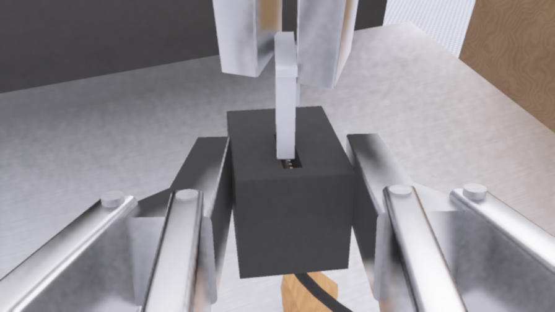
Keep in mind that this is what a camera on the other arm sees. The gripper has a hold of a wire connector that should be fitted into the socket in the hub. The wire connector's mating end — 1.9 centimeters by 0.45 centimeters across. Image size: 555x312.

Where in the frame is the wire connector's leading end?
x=284, y=138

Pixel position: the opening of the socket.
x=287, y=150

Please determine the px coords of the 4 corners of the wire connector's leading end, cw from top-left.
x=275, y=119, x=291, y=119, x=294, y=159, x=277, y=159

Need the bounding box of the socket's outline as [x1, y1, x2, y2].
[273, 133, 302, 168]

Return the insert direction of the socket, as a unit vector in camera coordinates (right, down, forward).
[0.00, 0.87, 0.49]

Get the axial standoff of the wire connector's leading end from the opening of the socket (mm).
2.4 mm

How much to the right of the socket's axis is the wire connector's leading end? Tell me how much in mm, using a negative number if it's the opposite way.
-0.8

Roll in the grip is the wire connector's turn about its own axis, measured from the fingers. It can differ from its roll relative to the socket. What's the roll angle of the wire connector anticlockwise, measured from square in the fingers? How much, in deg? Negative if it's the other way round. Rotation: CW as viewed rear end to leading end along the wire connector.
+18

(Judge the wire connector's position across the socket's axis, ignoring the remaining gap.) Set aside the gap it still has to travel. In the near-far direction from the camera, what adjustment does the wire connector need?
Move it nearer the camera.

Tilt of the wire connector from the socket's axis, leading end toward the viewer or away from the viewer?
Away

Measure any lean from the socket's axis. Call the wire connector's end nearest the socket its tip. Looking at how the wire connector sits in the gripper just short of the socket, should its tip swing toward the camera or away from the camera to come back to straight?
Its tip should swing 8° toward the camera.

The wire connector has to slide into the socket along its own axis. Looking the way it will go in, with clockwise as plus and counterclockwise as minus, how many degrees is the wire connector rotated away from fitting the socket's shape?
+6°

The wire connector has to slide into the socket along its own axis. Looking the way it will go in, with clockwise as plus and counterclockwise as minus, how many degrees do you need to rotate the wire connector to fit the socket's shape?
-6°

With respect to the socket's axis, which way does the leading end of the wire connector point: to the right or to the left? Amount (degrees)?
0°
